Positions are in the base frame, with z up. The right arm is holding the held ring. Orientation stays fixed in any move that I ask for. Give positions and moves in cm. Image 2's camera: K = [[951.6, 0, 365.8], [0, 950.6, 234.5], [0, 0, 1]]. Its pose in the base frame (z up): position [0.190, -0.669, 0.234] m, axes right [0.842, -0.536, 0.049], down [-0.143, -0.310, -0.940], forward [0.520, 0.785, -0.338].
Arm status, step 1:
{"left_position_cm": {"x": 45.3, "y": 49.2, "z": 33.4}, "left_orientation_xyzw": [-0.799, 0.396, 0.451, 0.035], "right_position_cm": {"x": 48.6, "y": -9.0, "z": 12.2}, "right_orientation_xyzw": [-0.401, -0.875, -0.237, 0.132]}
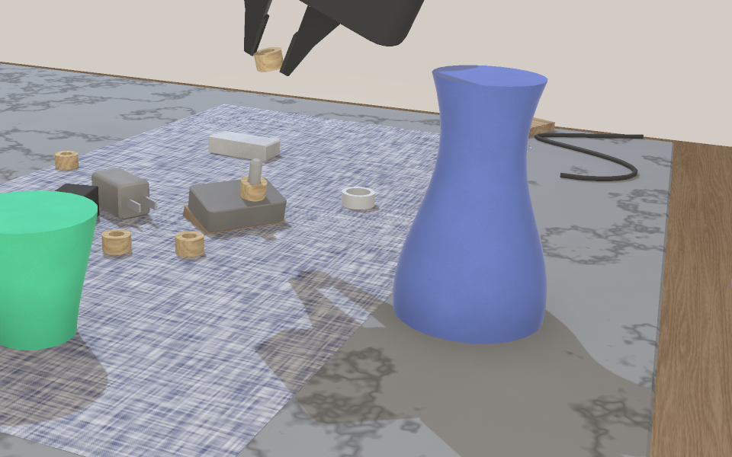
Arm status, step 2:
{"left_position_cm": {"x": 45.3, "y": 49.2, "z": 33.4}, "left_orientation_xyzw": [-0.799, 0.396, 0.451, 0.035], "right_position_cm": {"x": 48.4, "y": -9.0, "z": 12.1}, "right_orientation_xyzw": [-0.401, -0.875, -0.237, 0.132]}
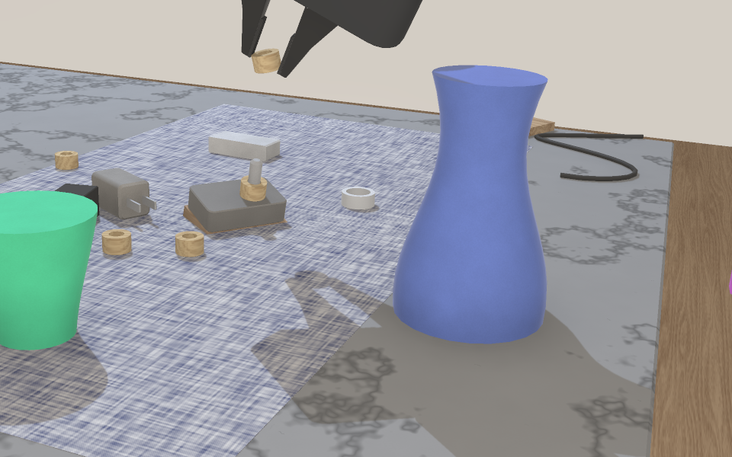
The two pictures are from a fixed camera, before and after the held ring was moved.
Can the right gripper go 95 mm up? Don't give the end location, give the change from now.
{"x": 0.0, "y": 0.0, "z": 9.5}
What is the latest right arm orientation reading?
[-0.401, -0.875, -0.237, 0.132]
